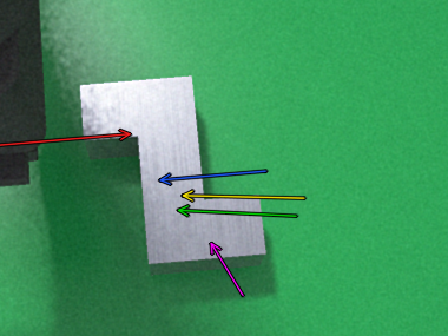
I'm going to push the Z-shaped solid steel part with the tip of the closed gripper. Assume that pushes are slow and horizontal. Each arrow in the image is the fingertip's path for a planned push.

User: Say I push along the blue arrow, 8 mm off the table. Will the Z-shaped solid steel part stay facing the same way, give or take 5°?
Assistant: Yes
